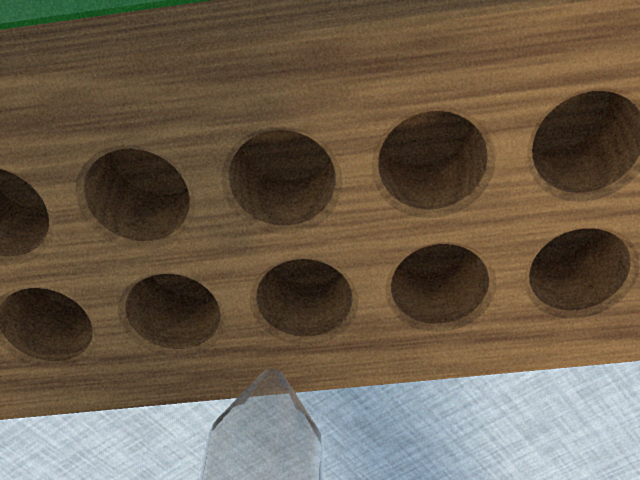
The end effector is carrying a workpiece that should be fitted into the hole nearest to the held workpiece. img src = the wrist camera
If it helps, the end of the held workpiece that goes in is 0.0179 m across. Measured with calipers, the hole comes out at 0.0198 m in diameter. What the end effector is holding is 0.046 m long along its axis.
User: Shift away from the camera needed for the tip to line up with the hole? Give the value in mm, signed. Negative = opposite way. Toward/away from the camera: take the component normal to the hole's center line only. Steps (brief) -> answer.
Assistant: Tip at (272, 379), hole at (304, 302)
Gap along the axis ≈ 24.5 mm
Pushed straight in, it lands at (280, 295)
Its miss has a component of 5.7 px toward the camera
Scale that way ≈ 3.95 px/mm
Offset = 5.7 / 3.95 = 1.4 mm
Final answer: 1.4
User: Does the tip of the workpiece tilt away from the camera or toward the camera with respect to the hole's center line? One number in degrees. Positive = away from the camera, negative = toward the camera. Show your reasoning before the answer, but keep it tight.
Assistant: If it were straight, the workpiece would be seen about 43° from end-on
It's seen about 39° from end-on
Its back end leans 43 - 39 = 4° toward the camera, so its tip points away from the camera
Final answer: 4
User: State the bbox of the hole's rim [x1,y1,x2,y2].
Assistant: [255, 262, 352, 340]
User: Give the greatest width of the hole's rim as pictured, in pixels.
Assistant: 97 px
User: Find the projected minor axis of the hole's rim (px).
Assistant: 77 px
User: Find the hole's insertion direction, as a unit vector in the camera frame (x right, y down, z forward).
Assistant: [0.01, -0.53, 0.85]
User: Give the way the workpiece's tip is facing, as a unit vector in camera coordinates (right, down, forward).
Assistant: [0.01, -0.47, 0.88]
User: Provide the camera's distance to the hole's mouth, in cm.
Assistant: 14.5 cm
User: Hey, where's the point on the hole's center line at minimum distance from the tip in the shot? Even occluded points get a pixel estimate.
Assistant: (299, 387)
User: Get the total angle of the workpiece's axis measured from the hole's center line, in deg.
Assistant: 4°
